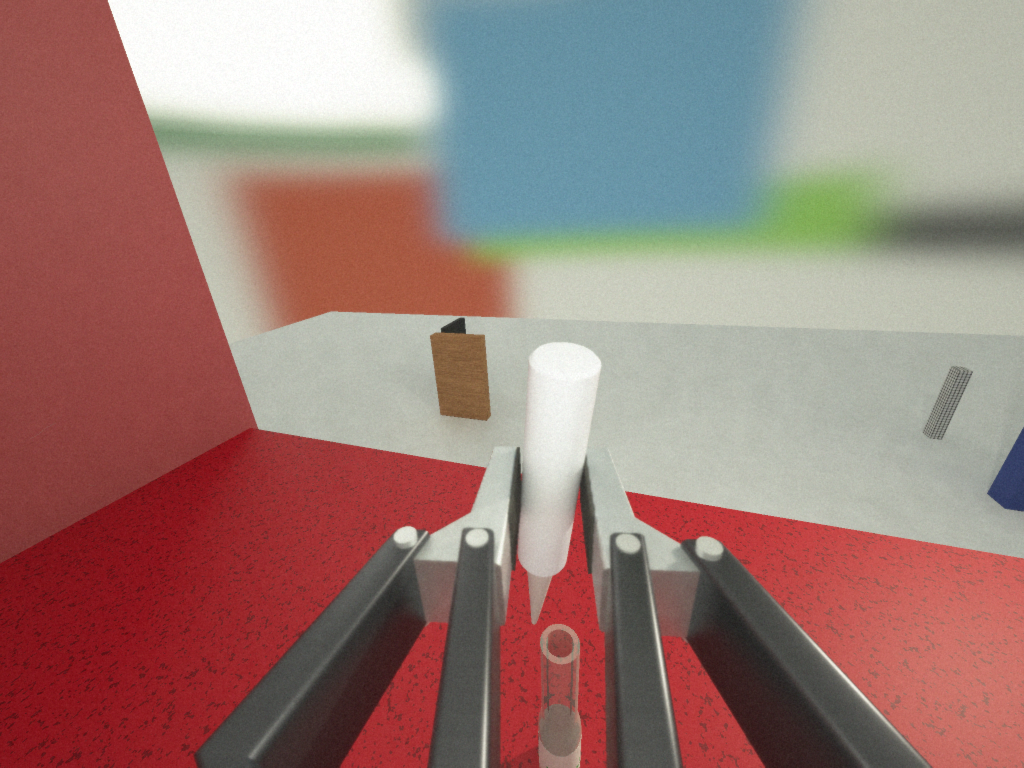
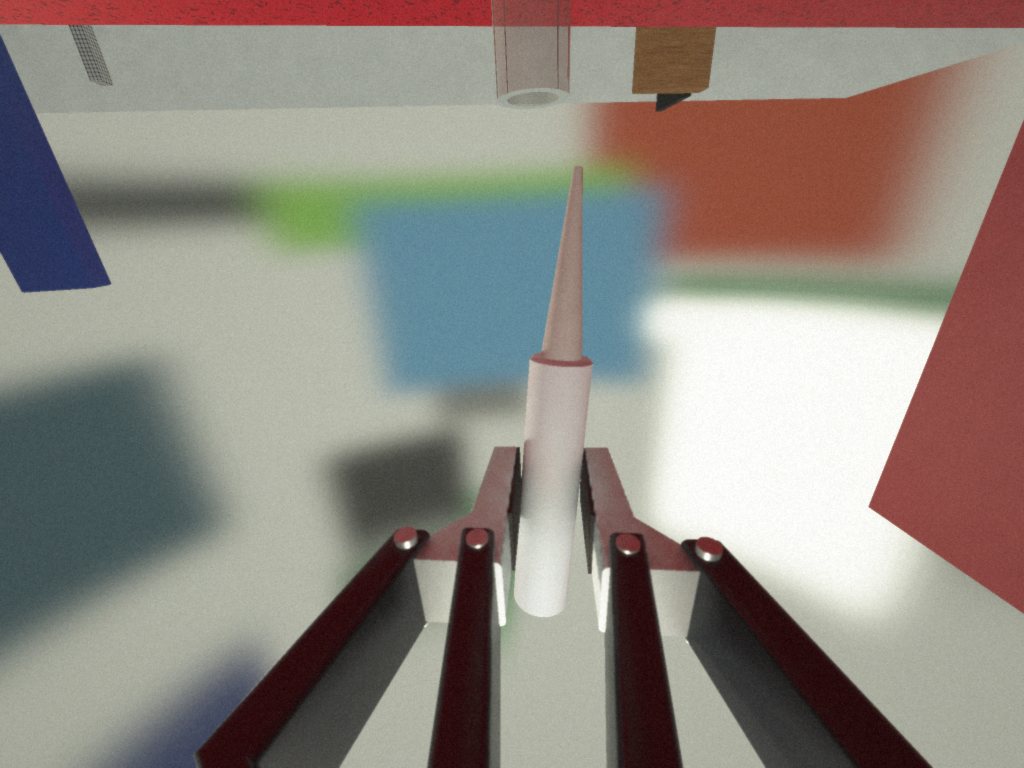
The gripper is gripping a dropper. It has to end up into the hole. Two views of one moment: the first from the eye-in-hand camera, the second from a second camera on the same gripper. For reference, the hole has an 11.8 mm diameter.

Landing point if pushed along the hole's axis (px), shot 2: [579, 94]

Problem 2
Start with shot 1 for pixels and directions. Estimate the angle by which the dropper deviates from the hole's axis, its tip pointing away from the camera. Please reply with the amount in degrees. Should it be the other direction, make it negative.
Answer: 9
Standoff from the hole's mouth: 15 mm
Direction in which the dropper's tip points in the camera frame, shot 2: [0.05, -0.97, -0.25]
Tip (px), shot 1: [534, 621]
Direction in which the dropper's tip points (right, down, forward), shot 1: [-0.02, 0.84, 0.54]
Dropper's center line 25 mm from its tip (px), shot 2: [568, 275]
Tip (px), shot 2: [578, 167]
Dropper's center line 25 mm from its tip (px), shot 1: [538, 588]
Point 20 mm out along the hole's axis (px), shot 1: [560, 611]

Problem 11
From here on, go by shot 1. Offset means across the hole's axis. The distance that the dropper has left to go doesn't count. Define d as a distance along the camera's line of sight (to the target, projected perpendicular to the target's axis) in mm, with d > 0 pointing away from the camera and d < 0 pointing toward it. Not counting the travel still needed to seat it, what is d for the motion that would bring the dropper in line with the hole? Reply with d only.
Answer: 1

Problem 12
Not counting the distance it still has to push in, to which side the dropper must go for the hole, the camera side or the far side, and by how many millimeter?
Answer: To the far side, 1 mm.
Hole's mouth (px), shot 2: [532, 99]
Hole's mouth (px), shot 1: [559, 643]
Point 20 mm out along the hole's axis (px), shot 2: [534, 195]
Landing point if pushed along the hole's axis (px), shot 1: [535, 644]

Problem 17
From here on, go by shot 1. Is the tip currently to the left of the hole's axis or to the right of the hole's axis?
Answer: Left

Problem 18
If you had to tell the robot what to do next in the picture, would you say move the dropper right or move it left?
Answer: I'd say move it right.

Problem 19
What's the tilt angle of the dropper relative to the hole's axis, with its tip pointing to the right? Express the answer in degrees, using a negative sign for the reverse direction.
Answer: -5

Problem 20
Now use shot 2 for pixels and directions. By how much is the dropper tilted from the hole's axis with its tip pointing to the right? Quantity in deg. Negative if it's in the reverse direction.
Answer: 5
